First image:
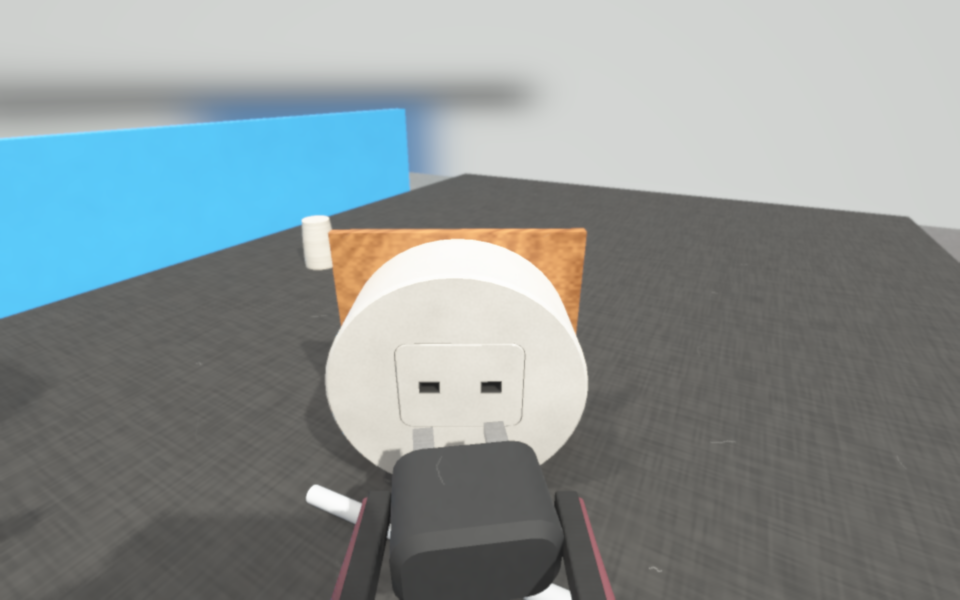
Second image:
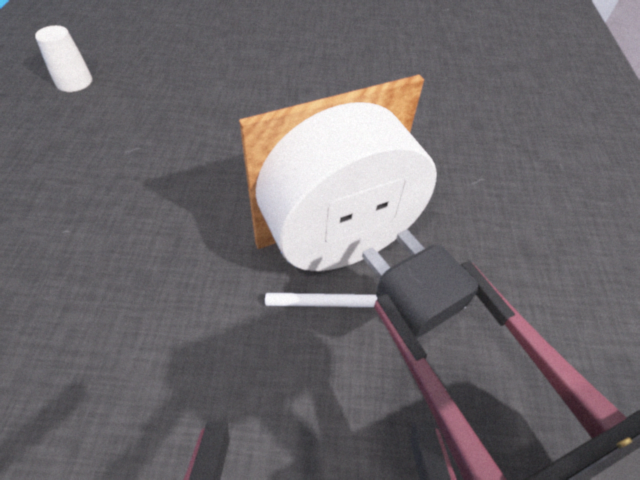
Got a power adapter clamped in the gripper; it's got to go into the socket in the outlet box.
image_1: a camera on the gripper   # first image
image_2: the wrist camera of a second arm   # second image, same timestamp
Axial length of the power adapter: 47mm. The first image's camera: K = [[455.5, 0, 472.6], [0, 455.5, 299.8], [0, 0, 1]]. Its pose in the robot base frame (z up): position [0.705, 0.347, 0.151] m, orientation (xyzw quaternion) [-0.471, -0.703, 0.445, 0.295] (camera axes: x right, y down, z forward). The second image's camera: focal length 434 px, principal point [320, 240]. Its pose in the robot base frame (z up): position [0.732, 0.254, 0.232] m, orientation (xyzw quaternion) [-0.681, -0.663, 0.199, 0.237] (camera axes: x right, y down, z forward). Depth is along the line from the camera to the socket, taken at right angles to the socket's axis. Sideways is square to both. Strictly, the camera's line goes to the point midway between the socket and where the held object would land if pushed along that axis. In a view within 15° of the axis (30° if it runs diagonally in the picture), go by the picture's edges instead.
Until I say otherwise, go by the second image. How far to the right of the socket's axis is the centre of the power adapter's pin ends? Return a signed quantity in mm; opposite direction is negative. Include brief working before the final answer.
Leading end at [384, 241], socket at [364, 212]
Gap along the axis ≈ 21.3 mm
Pushed straight in, it lands at [364, 212]
Its miss has a component of 0.2 px left
Scale that way ≈ 1.88 px/mm
Offset = 0.2 / 1.88 = 0.1 mm
Final answer: -0.1
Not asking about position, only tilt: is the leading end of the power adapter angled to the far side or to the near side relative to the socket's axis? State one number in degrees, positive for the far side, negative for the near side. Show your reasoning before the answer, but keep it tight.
Leading end at [384, 241]
30 mm back along its center line: [421, 286]
If it were straight, that would be at [415, 289]
The difference has a component of 1.4 px to the far side
At about 0.71 px/mm, that's 1.4 / 0.71 = 2.0 mm
Its back end leans asin(2.0 / 30) = 4° that way, so its leading end points to the near side
Final answer: -4
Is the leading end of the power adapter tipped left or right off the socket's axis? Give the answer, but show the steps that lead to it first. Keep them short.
Leading end at [384, 241]
30 mm back along its center line: [421, 286]
If it were straight, that would be at [415, 289]
The difference has a component of 7.2 px right
At about 2.12 px/mm, that's 7.2 / 2.12 = 3.4 mm
Its back end leans asin(3.4 / 30) = 7° that way, so its leading end points left
Final answer: left
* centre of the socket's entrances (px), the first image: [460, 387]
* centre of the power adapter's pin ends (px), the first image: [458, 428]
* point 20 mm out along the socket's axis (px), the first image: [458, 425]
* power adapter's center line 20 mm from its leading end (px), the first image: [465, 478]
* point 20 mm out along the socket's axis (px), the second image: [382, 239]
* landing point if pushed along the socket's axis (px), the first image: [460, 387]
